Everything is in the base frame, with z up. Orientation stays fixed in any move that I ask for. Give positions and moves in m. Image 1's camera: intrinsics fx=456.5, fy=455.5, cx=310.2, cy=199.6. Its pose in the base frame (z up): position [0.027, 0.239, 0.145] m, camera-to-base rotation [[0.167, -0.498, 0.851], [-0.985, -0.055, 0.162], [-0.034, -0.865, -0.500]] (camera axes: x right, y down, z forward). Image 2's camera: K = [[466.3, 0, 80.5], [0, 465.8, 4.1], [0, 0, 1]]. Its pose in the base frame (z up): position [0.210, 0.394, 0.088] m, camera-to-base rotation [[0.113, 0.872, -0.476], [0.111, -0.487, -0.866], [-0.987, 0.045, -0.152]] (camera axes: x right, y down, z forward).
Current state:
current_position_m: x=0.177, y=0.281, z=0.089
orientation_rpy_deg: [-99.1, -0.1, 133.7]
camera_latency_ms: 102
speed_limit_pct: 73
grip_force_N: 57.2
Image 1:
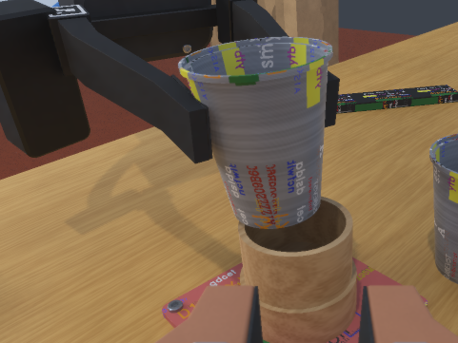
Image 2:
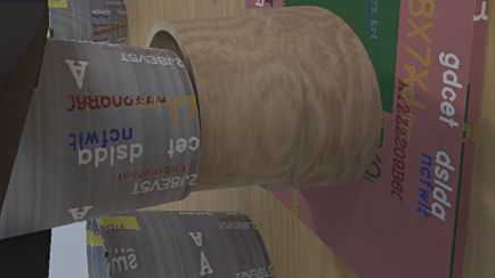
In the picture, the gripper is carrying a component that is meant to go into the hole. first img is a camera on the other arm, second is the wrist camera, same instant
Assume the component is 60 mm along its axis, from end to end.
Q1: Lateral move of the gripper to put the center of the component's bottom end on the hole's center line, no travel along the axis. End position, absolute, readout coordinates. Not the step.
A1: x=0.170, y=0.272, z=0.089
